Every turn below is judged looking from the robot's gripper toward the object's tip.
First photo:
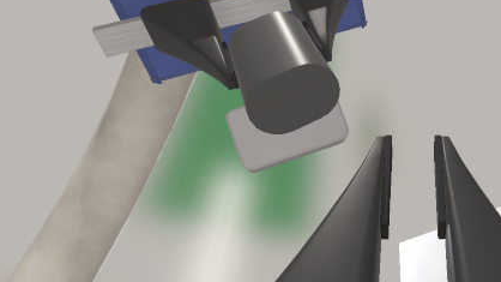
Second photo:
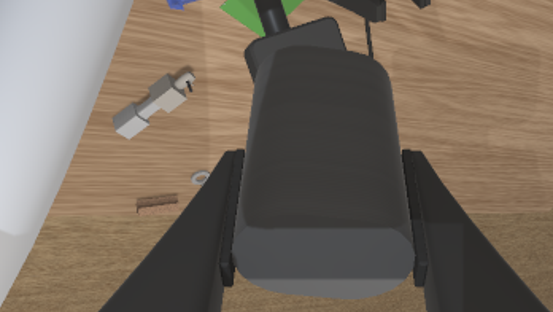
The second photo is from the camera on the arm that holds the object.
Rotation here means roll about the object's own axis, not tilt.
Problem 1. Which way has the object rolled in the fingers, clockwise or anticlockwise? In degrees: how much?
8.8° clockwise
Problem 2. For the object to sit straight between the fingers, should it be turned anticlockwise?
yes
